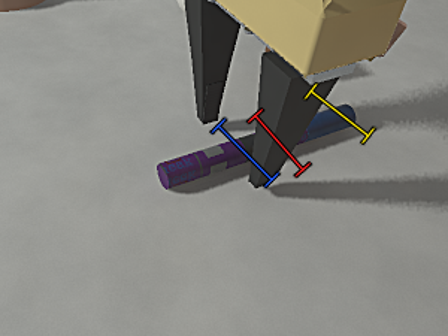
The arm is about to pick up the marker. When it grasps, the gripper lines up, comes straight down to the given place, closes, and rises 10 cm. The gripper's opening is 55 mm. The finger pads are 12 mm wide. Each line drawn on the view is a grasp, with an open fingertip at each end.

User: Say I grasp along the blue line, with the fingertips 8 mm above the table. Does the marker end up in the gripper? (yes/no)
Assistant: yes
